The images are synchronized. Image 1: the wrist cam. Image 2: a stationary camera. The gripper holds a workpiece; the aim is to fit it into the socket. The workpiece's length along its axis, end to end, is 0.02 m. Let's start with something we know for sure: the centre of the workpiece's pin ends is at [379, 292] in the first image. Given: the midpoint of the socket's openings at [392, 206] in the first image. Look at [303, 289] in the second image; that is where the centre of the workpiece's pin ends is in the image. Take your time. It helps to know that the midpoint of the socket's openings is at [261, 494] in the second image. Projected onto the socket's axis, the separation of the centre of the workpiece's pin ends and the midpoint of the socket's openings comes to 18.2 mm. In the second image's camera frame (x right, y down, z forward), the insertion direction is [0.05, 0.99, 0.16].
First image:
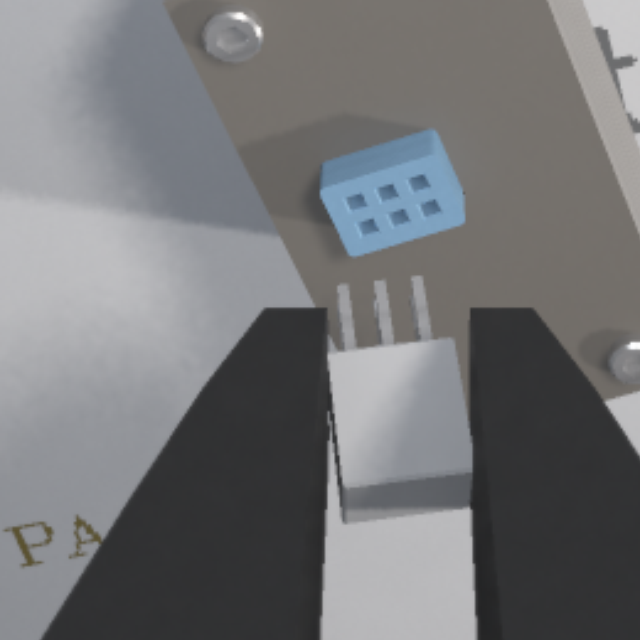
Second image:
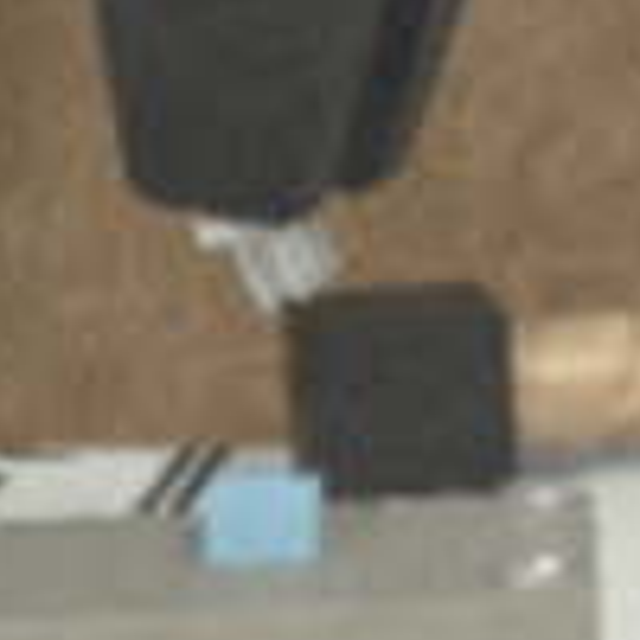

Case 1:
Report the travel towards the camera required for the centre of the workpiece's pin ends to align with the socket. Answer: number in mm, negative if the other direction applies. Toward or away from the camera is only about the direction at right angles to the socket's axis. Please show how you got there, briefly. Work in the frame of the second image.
The second image: tip at [303, 289], socket at [261, 494]
The first image: tip at [379, 292], socket at [392, 206]
Let g be the gap along the axis, d the offset away from the second image's camera, and s the offset to the right in the second image
s ≈ 4.7 mm
In the second image it looks 17.6 mm out along the axis: 0.97 g + 0.22 d = 17.6
In the first image it looks -1.4 mm across the axis (right is positive): -0.92 d - 0.4 s = -1.4
Solving: g = 18.3 mm, d = -0.5 mm
So: -0.5
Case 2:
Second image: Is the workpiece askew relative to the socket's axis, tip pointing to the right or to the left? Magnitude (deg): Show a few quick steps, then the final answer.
Tip at [303, 289]
10 mm back along its center line: [255, 186]
If it were straight, that would be at [296, 176]
The difference has a component of 41.9 px to the left
At about 11.53 px/mm, that's 41.9 / 11.53 = 3.6 mm
Its tail end leans asin(3.6 / 10) = 21° that way, so its tip points to the right
So: right, 21°
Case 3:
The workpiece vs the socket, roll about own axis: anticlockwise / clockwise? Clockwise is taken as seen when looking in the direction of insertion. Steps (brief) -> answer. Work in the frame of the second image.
Across its tip, its midline runs from [281, 297] to [325, 281]
Matched to the socket, that would run from [279, 299] to [326, 278]
So it's rolled about 20° clockwise
So: clockwise
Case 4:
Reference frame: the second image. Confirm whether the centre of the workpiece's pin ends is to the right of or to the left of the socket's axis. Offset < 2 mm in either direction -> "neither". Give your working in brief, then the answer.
Tip at [303, 289], socket at [261, 494]
Gap along the axis ≈ 18.2 mm
Pushed straight in, it lands at [315, 492]
Its miss has a component of 54.0 px to the right
Scale that way ≈ 11.42 px/mm
Offset = 54.0 / 11.42 = 4.7 mm
So: right
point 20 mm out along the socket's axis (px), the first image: [394, 343]
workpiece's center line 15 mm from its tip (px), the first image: [401, 446]
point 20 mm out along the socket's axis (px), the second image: [247, 271]
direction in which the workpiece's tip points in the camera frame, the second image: [0.41, 0.90, 0.15]
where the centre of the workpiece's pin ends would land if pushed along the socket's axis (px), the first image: [379, 171]
